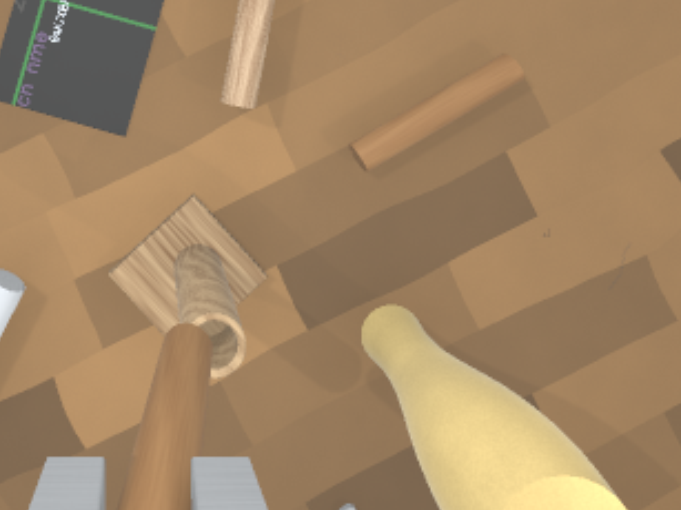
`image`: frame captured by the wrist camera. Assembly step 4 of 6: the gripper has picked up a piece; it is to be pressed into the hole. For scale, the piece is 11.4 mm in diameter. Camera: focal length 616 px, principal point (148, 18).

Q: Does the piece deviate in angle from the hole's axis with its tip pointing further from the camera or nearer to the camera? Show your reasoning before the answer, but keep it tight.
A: Tip at (187, 348)
30 mm back along its center line: (171, 432)
If it were straight, that would be at (198, 434)
The difference has a component of 5.6 px nearer to the camera
At about 5.67 px/mm, that's 5.6 / 5.67 = 1.0 mm
Its rear end leans asin(1.0 / 30) = 2° that way, so its tip points further from the camera
So: further

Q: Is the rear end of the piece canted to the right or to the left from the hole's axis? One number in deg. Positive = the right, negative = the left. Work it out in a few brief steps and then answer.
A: Tip at (187, 348)
30 mm back along its center line: (171, 432)
If it were straight, that would be at (198, 434)
The difference has a component of 26.3 px to the left
At about 5.6 px/mm, that's 26.3 / 5.6 = 4.7 mm
Its rear end leans asin(4.7 / 30) = 9° that way, so its tip points to the right
So: -9

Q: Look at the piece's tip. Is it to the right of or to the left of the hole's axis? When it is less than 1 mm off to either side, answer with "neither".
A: left

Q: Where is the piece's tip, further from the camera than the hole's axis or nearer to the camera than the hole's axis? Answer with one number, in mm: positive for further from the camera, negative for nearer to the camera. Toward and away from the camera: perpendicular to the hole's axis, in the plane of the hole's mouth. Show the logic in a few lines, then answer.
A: Tip at (187, 348), hole at (214, 346)
Gap along the axis ≈ 29.5 mm
Pushed straight in, it lands at (180, 293)
Its miss has a component of 58.0 px nearer to the camera
Scale that way ≈ 3.68 px/mm
Offset = 58.0 / 3.68 = 15.8 mm
So: -15.8

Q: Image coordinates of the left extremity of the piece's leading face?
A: (163, 350)

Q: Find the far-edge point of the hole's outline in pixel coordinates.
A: (218, 370)

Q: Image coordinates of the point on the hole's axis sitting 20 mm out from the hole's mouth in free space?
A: (223, 388)

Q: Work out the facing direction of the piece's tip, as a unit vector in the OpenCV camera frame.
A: [0.16, 0.03, 0.99]
